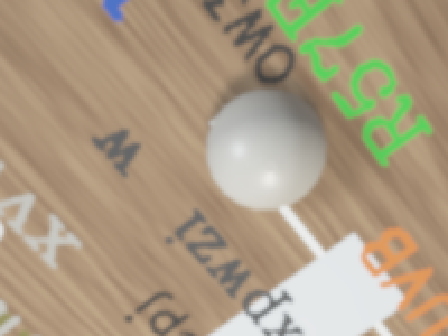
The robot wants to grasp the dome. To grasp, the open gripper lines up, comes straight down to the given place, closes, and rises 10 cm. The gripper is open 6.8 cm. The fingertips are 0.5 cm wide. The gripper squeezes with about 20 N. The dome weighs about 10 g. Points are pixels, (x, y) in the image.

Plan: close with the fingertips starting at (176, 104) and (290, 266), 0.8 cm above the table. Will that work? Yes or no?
No
